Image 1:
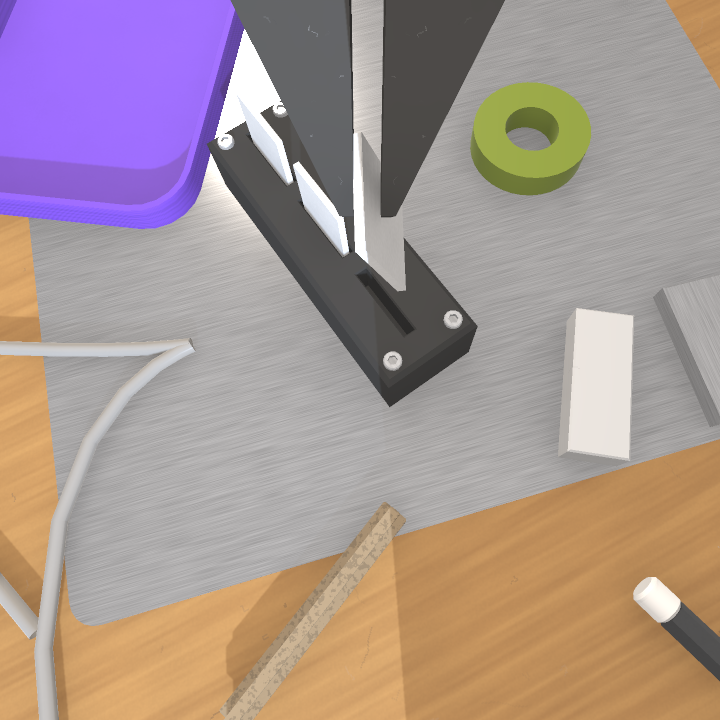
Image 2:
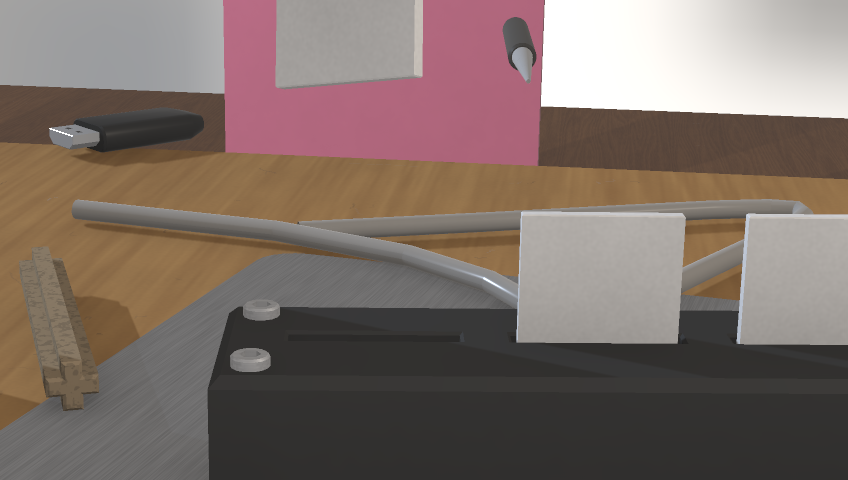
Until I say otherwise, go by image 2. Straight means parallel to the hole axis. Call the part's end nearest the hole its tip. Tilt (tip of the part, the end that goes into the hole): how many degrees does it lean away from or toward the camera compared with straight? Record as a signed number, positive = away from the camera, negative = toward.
-18°

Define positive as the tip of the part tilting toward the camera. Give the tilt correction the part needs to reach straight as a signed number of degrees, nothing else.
-18

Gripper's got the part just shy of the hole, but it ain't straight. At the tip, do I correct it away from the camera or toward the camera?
Away

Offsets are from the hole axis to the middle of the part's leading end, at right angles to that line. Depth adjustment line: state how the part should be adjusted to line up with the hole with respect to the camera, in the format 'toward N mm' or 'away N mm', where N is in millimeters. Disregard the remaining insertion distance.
away 2 mm

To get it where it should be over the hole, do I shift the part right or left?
right
